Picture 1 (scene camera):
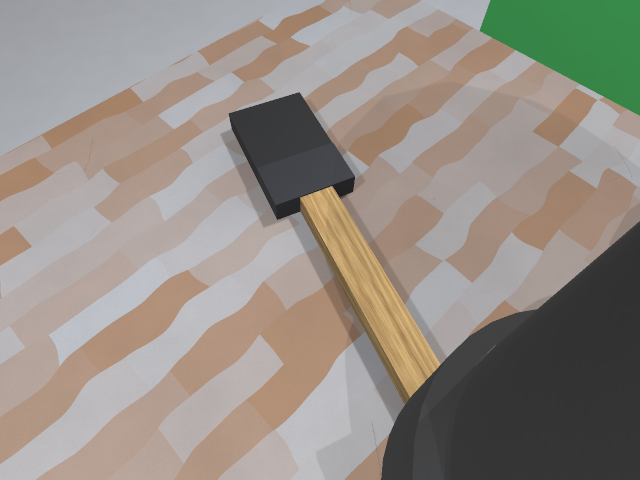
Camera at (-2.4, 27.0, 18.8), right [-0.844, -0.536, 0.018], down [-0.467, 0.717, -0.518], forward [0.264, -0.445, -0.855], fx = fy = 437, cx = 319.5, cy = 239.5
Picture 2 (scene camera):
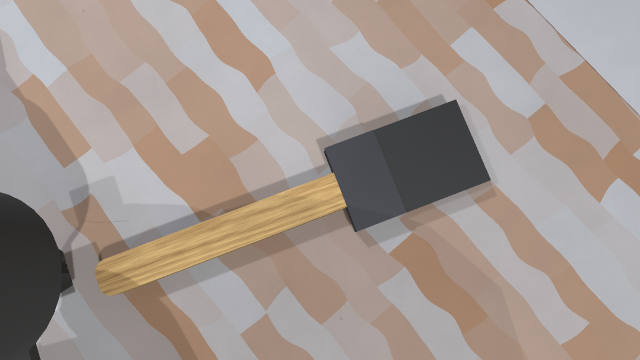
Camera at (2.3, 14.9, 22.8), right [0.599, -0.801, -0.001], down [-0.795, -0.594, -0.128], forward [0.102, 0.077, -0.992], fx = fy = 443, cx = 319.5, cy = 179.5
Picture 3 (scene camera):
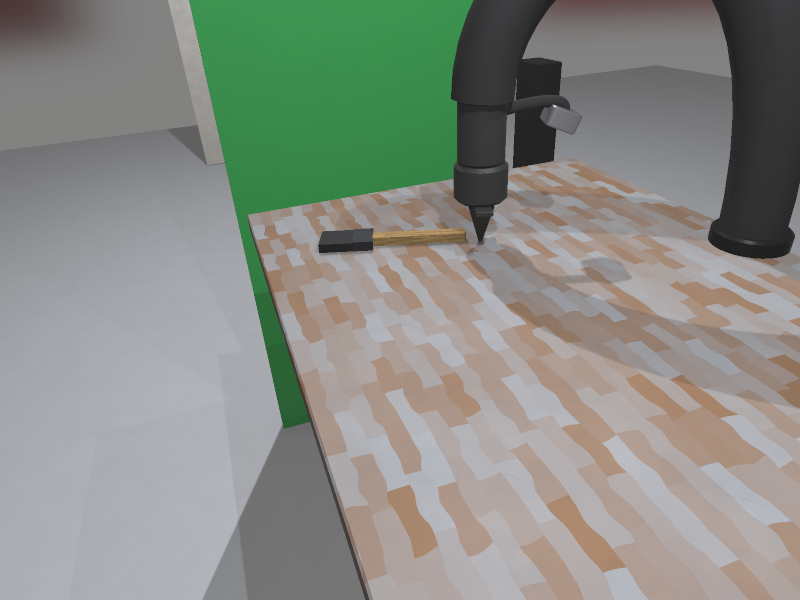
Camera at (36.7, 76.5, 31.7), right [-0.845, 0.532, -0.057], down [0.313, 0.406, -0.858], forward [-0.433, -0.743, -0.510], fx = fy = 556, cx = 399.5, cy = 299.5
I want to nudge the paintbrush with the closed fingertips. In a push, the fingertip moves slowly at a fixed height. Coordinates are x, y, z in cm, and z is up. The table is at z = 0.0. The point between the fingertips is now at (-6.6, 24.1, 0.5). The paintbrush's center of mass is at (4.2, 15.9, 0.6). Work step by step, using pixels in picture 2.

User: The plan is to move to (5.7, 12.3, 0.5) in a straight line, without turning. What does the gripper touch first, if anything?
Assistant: Path of the gripper's tip: (64, 269) to (401, 213)
Height above the table: 0.5 cm to 0.5 cm
After 1.3 cm, a finger hits the paintbrush at (95, 276).
Answer: The paintbrush
